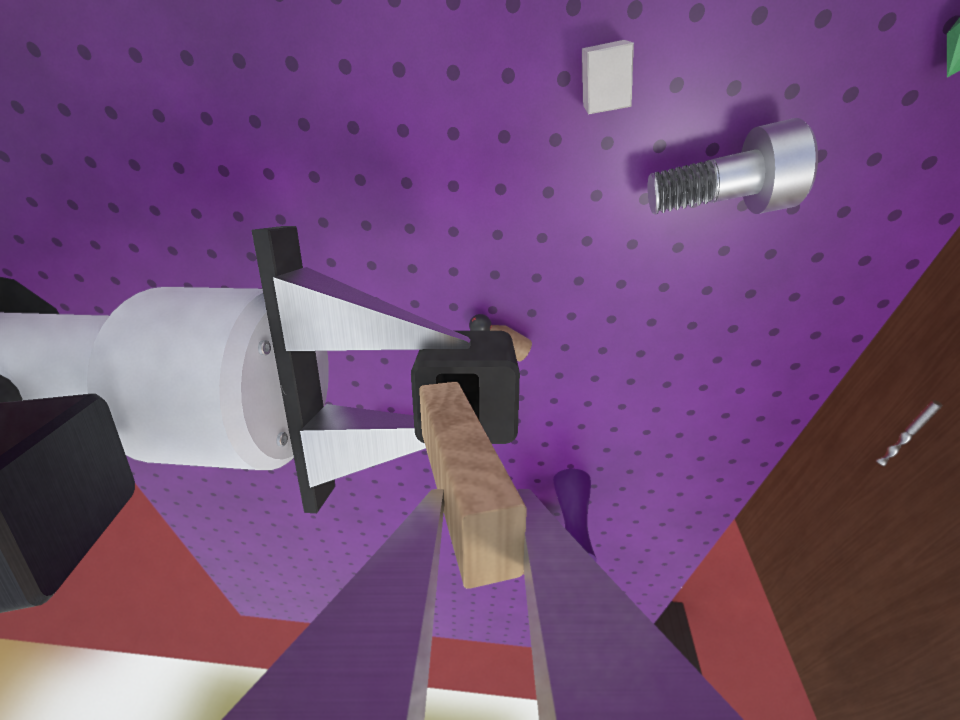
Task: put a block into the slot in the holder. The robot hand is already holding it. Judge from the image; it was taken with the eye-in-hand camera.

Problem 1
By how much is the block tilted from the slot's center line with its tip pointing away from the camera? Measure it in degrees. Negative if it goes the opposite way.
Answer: 2
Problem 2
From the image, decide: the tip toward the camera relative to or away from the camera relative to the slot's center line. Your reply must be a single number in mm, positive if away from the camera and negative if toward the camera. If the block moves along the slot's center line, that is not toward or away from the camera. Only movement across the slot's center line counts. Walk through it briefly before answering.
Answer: Tip at (440, 409), slot at (458, 401)
Gap along the axis ≈ 3.7 mm
Pushed straight in, it lands at (441, 403)
Its miss has a component of 5.1 px away from the camera
Scale that way ≈ 2.82 px/mm
Offset = 5.1 / 2.82 = 1.8 mm
Final answer: 1.8
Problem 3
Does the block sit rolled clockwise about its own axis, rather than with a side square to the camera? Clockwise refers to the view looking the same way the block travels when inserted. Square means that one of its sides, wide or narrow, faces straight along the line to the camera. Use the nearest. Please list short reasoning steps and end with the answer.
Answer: Across its tip, its midline runs from (420, 411) to (459, 406)
Square to the camera, that would run from (421, 416) to (458, 401)
So it's rolled about 17° clockwise
Final answer: Yes
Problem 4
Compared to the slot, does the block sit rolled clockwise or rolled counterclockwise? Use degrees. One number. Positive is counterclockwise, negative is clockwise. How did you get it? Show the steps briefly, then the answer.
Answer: Across its tip, its midline runs from (420, 411) to (459, 406)
Matched to the slot, that would run from (420, 411) to (459, 406)
So it's rolled about 0°
Final answer: 0
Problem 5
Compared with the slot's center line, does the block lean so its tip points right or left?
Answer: Left
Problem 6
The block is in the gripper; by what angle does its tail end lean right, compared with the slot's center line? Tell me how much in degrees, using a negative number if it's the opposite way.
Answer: 15
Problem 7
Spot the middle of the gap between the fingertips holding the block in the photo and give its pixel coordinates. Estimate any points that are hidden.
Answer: (480, 495)
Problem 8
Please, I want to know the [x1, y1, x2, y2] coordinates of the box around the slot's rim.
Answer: [435, 373, 479, 427]
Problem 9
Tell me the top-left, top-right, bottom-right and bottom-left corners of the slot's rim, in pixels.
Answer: (435, 373), (479, 373), (479, 427), (437, 427)
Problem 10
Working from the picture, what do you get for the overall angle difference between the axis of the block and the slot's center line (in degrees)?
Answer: 15°
